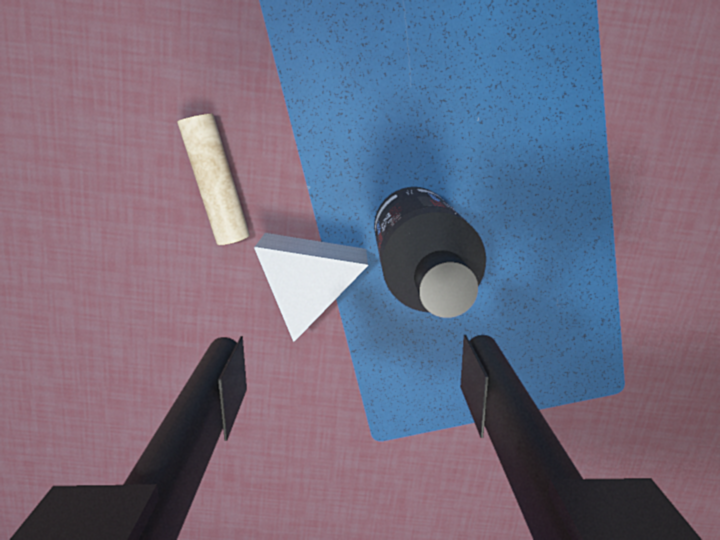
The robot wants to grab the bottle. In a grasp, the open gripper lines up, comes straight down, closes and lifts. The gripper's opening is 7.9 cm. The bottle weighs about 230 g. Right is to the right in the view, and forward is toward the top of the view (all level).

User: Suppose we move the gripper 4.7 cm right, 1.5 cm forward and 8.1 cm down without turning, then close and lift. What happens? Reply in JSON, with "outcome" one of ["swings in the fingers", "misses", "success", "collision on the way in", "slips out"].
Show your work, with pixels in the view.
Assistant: Open fingertips: [367, 261] and [520, 260]
Their height above the table: 12.7 cm
Way in: clear.
The fingers overlap it by 2.1 cm from their tips.
Width at the pads: 2.7 cm
Once gripped, the pads press on it head-on.
Weight: about 230 g
Center of mass: [423, 245], 0.7 cm horizontally from the middle of where it's gripped
The pads can hold that.
Answer: {"outcome": "success"}

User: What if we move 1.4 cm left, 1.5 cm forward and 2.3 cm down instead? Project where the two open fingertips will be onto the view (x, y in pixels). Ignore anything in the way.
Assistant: [220, 301] and [417, 299]

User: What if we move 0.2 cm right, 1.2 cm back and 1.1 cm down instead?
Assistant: [257, 376] and [458, 374]

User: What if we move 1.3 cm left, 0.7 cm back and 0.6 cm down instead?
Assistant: [215, 372] and [424, 370]

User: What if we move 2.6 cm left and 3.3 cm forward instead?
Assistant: [162, 278] and [392, 276]

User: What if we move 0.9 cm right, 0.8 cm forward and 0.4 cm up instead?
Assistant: [266, 347] and [490, 345]

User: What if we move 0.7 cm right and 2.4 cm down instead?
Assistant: [275, 334] and [467, 333]

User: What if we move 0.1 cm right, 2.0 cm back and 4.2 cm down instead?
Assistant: [270, 359] and [442, 357]

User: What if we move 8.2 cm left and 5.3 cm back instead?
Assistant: [44, 485] and [245, 482]
